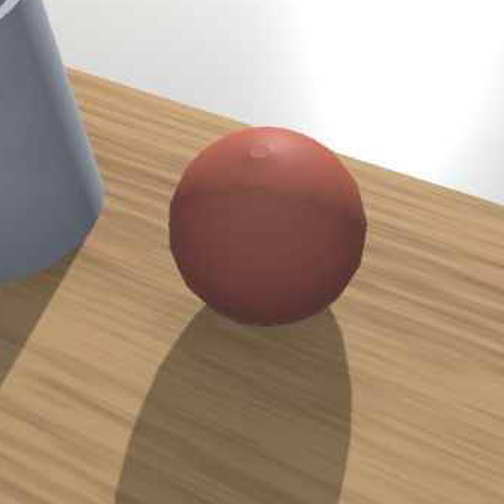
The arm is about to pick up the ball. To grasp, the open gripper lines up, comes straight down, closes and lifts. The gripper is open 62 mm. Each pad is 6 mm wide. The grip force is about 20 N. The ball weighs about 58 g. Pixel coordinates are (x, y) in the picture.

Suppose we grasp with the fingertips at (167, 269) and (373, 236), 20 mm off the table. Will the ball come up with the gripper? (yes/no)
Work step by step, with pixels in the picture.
Way in: clear.
The fingers overlap it by 37 mm from their tips.
Width at the pads: 56 mm
Once gripped, the pads press on it head-on.
Weight: about 58 g
Center of mass: (268, 228), 2 mm horizontally from the middle of where it's gripped
The pads can hold that.
Answer: yes
